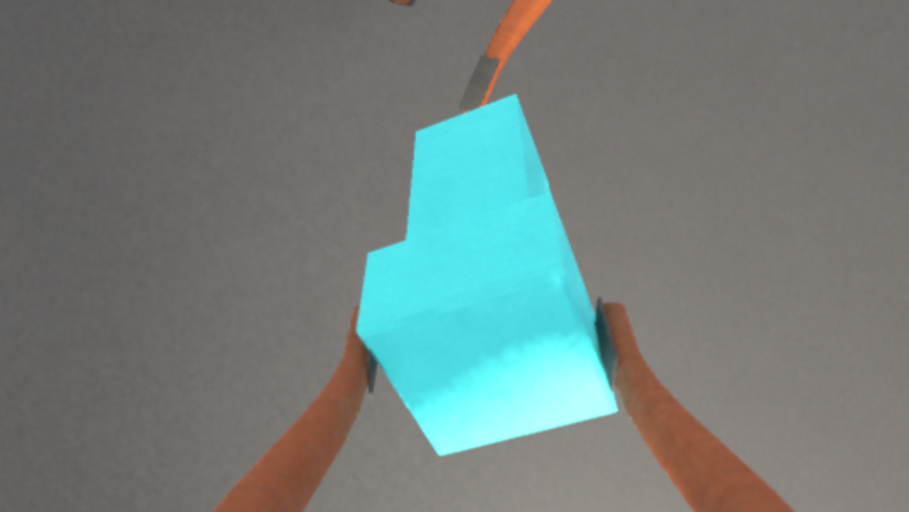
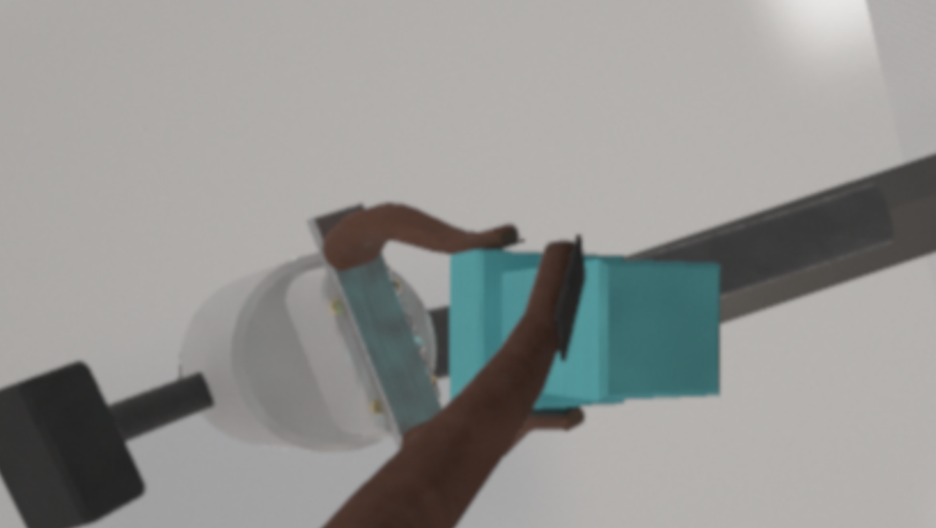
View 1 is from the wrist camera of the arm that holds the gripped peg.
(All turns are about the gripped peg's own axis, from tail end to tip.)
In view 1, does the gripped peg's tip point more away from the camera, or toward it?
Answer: away
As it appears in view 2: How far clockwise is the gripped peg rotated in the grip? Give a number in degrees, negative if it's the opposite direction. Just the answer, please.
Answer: 21
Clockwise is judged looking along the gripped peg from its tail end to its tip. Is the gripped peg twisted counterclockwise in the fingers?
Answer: yes
